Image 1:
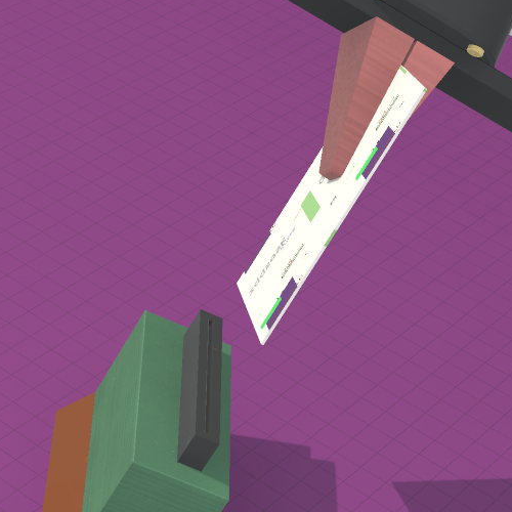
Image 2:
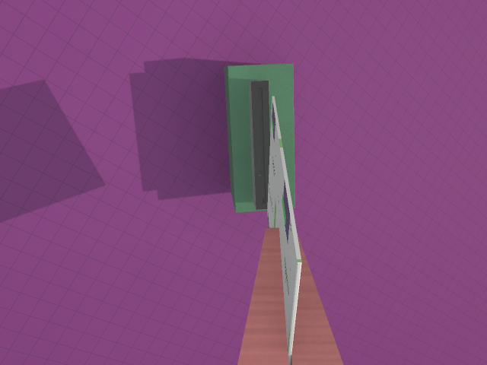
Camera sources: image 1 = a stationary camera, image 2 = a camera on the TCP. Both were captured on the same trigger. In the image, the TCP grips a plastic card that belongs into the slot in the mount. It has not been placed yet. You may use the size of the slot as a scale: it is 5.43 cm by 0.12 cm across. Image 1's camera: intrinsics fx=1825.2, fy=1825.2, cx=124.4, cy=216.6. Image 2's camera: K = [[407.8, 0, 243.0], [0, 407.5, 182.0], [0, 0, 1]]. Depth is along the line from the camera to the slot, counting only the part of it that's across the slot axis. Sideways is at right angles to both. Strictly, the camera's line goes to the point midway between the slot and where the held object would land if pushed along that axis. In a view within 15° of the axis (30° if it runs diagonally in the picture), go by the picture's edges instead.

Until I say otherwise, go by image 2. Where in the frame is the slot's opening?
(262, 147)
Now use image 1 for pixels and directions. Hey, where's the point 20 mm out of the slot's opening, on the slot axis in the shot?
(239, 327)
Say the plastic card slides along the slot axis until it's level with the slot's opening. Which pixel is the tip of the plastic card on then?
(209, 373)
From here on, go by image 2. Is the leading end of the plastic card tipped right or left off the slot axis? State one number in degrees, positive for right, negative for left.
5
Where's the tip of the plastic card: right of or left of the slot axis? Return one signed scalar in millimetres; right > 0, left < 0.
0
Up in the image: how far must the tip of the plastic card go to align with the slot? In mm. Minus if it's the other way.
0
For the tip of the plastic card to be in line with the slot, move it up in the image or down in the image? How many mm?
0 mm
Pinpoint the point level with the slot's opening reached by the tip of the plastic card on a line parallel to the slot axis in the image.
(261, 147)
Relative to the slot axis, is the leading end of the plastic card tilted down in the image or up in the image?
up
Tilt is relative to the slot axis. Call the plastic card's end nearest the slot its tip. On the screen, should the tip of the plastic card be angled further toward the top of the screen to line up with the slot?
No
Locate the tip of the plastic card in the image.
(270, 158)
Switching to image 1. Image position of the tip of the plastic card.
(249, 313)
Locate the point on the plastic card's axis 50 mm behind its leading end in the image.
(338, 172)
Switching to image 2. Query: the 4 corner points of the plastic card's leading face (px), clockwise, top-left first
(271, 99), (274, 99), (269, 208), (267, 208)
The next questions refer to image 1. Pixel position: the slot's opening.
(209, 373)
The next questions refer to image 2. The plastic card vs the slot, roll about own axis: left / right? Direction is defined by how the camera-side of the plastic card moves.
right
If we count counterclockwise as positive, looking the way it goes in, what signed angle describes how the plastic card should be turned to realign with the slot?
2°
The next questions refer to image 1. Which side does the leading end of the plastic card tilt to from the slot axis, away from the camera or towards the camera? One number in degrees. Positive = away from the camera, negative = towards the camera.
-20
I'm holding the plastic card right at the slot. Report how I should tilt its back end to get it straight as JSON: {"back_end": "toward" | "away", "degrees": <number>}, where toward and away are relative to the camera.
{"back_end": "toward", "degrees": 20}
